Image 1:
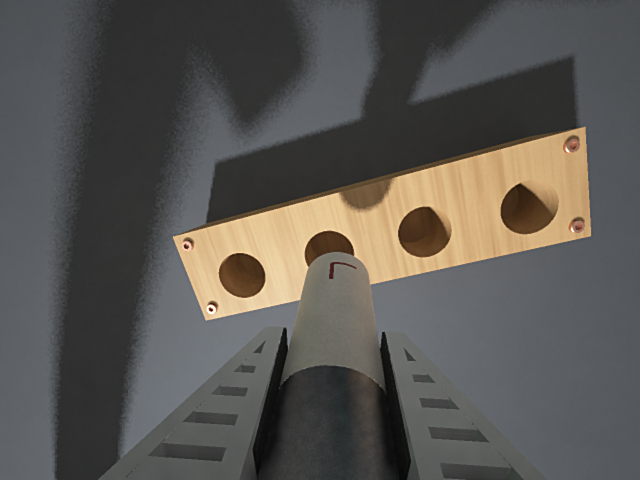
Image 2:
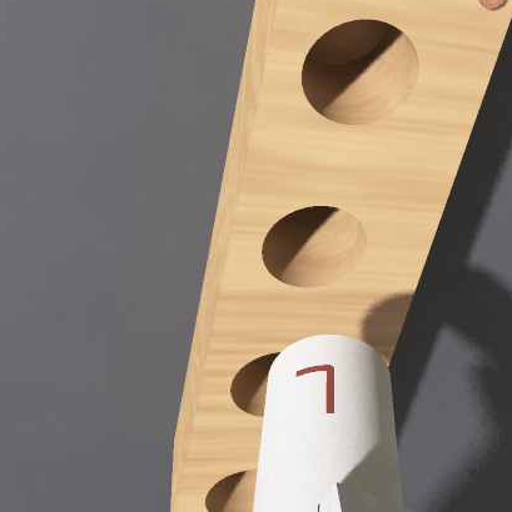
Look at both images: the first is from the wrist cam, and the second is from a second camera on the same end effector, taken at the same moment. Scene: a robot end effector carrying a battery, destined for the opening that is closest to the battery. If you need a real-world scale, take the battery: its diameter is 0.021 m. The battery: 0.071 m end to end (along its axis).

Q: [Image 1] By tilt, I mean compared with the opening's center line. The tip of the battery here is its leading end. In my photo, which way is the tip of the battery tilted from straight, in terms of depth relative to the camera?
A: Toward the camera
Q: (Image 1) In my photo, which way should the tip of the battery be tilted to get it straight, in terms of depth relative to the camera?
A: Away from the camera
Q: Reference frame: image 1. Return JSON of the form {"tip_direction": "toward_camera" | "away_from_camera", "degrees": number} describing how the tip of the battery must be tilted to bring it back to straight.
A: {"tip_direction": "away_from_camera", "degrees": 10}
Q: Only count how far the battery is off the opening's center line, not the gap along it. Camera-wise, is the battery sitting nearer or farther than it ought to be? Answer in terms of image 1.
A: nearer
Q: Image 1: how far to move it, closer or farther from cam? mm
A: farther, 0.8 mm
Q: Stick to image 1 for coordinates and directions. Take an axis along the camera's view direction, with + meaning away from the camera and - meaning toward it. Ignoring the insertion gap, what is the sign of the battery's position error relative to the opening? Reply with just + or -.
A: -
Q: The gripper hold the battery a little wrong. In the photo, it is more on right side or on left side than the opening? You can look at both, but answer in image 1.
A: Right side
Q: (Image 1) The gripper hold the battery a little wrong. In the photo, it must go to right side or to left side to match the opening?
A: Left side
